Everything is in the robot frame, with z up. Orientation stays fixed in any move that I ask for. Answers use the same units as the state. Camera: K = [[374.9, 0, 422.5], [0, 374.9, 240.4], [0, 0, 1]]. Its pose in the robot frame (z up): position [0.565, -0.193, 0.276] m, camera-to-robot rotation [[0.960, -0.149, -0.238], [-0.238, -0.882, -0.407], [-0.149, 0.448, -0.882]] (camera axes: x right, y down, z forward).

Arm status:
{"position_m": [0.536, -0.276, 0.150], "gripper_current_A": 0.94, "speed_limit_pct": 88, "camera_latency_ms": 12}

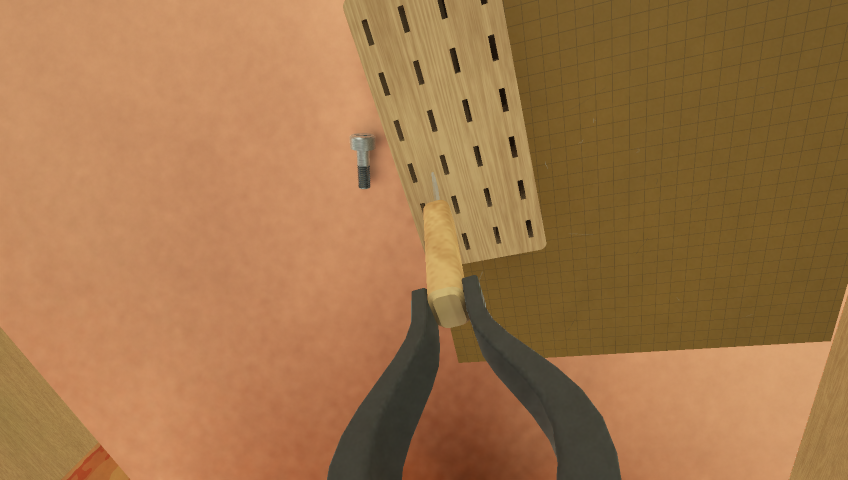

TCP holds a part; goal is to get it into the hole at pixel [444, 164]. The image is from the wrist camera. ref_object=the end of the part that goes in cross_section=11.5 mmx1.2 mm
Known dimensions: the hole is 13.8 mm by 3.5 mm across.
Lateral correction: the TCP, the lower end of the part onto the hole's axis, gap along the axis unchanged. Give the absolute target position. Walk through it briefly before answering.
Now at [0.536, -0.276, 0.150]
Move by [0.007, 0.004, 0.000]
x: 0.536 + 0.007 = 0.543
y: -0.276 + 0.004 = -0.272
z: 0.150 + 0.000 = 0.150
Final answer: [0.543, -0.272, 0.150]

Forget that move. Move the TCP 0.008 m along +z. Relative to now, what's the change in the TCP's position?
[0.000, 0.000, 0.008]
